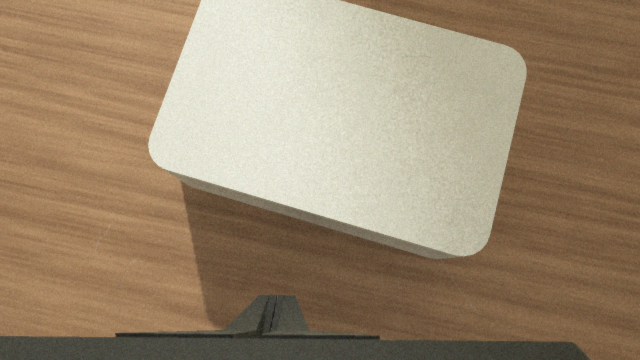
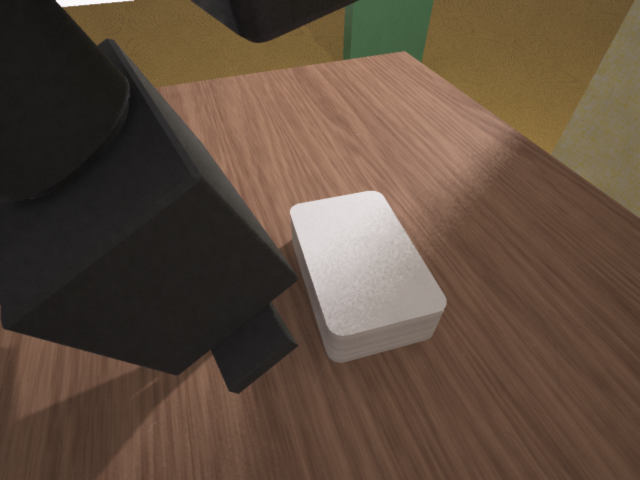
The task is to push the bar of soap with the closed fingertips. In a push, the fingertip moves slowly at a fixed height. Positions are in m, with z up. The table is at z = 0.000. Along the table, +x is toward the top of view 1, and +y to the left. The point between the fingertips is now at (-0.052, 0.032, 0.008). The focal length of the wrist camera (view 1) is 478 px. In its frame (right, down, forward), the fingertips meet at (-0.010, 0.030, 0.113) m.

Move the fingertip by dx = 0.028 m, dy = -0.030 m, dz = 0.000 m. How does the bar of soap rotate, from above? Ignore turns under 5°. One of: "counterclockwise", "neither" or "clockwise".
counterclockwise
